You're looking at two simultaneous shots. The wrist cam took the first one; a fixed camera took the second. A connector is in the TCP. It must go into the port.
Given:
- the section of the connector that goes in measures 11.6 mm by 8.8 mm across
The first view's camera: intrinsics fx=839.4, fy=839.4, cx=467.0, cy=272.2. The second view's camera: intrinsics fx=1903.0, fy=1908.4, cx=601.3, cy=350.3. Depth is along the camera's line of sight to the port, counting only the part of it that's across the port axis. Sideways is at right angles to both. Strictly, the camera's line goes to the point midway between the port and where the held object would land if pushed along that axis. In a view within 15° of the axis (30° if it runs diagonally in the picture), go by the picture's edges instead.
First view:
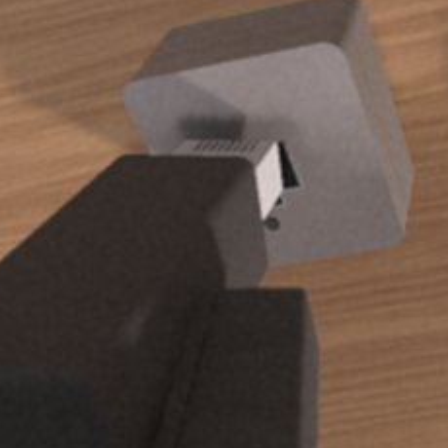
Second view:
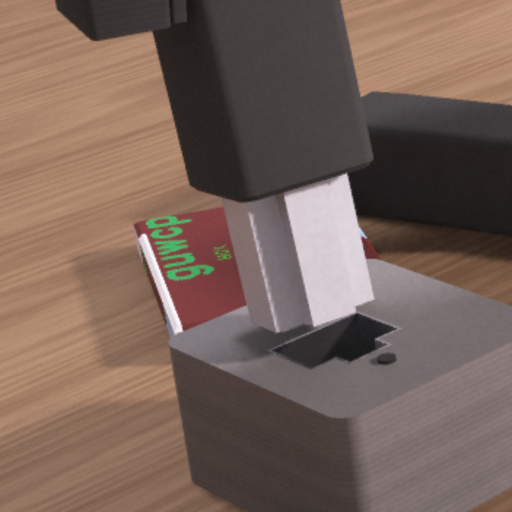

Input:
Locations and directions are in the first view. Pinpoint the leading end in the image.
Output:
[235, 164]
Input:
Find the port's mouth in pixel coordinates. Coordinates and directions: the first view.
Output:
[250, 172]
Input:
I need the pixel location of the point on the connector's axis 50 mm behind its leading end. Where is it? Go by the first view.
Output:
[39, 411]
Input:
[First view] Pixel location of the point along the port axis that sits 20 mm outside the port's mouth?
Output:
[209, 265]
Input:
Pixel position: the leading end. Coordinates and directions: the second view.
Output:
[313, 313]
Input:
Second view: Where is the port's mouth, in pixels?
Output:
[335, 339]
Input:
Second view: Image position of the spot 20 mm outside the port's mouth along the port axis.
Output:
[312, 161]
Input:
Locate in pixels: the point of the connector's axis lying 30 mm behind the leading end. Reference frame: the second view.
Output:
[250, 34]
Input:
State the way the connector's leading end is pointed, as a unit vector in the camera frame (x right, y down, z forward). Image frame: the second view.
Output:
[0.17, 0.93, 0.32]
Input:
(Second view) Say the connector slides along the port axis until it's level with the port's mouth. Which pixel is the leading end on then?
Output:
[315, 334]
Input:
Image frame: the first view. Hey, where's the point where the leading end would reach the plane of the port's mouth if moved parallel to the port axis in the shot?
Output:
[240, 154]
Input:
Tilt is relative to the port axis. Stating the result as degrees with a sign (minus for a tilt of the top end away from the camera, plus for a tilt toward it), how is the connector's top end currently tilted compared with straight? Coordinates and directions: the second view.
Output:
-8°
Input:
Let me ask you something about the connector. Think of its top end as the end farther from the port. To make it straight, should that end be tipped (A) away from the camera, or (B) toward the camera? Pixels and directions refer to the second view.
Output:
B
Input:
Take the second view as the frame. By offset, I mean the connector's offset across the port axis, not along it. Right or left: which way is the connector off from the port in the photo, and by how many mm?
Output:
Left, 2 mm
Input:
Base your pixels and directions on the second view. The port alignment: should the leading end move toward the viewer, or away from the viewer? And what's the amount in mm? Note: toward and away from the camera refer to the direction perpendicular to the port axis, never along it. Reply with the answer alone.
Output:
toward, 2 mm
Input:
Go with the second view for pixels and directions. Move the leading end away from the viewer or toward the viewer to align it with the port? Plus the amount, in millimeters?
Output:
toward, 2 mm
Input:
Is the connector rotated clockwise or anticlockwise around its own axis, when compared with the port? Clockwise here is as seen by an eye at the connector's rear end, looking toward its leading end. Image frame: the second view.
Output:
clockwise
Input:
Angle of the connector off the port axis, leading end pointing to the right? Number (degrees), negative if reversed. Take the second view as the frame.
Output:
+5
